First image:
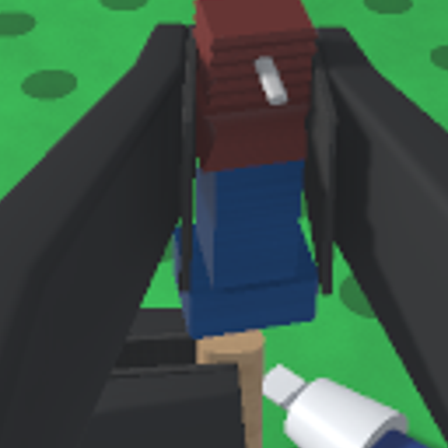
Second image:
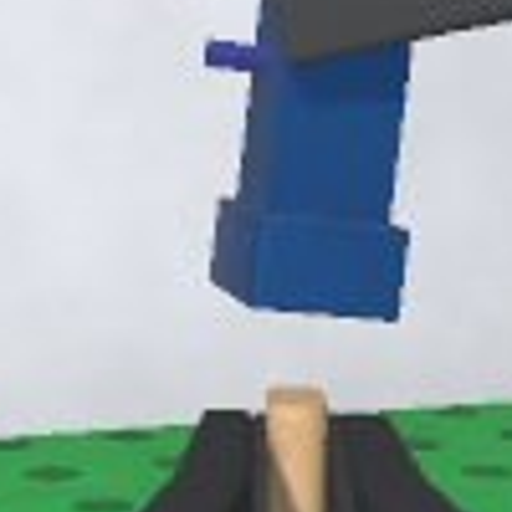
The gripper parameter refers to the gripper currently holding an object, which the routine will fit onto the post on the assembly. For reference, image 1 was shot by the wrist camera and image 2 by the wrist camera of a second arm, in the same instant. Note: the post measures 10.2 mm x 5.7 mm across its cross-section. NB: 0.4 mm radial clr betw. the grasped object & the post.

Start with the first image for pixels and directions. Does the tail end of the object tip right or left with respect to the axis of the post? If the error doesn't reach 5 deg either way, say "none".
none
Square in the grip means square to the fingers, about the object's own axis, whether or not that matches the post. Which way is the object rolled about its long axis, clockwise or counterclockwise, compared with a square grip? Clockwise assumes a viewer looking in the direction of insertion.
Counterclockwise
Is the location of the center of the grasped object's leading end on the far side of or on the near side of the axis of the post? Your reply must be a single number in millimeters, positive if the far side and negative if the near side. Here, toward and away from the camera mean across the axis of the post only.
0
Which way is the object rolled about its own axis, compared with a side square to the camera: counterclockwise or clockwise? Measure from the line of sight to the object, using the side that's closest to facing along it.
Counterclockwise
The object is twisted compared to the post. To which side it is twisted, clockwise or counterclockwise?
Counterclockwise
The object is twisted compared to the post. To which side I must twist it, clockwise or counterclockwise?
Clockwise
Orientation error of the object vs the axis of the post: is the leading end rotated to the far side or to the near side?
Far side
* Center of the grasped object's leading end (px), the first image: (243, 294)
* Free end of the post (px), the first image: (230, 339)
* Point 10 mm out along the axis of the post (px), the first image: (230, 287)
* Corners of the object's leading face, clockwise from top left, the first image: (171, 268), (291, 250), (317, 321), (190, 342)
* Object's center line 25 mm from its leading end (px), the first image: (248, 167)
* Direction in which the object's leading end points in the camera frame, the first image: [-0.03, 0.86, 0.50]
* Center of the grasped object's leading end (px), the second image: (300, 301)
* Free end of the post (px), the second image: (296, 396)
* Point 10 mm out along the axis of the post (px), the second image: (299, 292)
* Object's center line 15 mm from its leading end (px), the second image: (319, 146)
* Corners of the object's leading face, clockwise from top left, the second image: (206, 281), (345, 294), (401, 323), (248, 309)
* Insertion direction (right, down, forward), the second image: [-0.03, 0.99, 0.10]
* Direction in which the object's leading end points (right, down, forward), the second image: [-0.12, 0.99, 0.07]
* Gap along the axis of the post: 9 mm
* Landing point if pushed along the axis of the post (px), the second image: (297, 392)
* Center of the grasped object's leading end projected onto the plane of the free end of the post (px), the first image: (242, 339)
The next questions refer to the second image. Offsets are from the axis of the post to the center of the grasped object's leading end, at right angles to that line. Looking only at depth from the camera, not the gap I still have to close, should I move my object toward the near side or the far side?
Toward the near side.
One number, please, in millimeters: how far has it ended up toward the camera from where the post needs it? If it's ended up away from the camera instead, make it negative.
-2 mm
